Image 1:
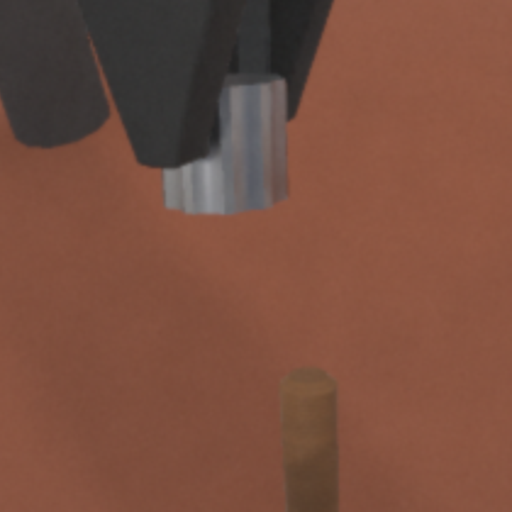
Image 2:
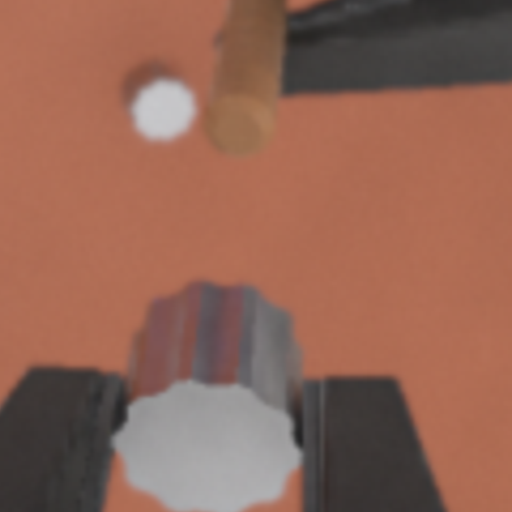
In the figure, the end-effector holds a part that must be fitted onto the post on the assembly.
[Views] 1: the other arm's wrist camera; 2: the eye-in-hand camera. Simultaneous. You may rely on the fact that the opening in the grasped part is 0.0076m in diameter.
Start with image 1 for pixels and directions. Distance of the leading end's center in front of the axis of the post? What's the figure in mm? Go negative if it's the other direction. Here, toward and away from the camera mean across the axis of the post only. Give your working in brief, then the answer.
Image 1: leading end at (225, 197), post at (307, 374)
Image 2: leading end at (217, 347), post at (237, 132)
Let g be the gap along the axis, d the offset away from image 1's camera, and s the offset to the right in image 1
s ≈ -9.4 mm
In image 1 it looks 21.7 mm out along the axis: 0.9 g + 0.43 d + 0.02 s = 21.7
In image 2 it looks 1.1 mm across the axis (right is positive): -0.84 d - 0.54 s = 1.1
Solving: g = 22.1 mm, d = 4.7 mm
=> -4.7
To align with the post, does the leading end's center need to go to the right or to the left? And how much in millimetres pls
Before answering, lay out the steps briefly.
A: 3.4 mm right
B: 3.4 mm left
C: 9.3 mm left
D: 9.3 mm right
Leading end at (225, 197), post at (307, 374)
Gap along the axis ≈ 22.0 mm
Pushed straight on, it lands at (234, 362)
Its miss has a component of 73.0 px to the left
Scale that way ≈ 7.81 px/mm
Offset = 73.0 / 7.81 = 9.3 mm
=> D
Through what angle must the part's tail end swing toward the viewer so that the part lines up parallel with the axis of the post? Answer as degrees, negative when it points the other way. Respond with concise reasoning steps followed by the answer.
Leading end at (225, 197)
10 mm back along its center line: (221, 116)
If it were straight, that would be at (222, 116)
The difference has a component of 0.3 px toward the viewer
At about 1.13 px/mm, that's 0.3 / 1.13 = 0.3 mm
Its tail end leans asin(0.3 / 10) = 2° that way, so its leading end points away from the viewer
=> -2
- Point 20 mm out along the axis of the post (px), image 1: (304, 220)
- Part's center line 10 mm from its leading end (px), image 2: (210, 418)
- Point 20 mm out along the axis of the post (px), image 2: (221, 241)
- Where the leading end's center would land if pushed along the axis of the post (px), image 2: (235, 219)
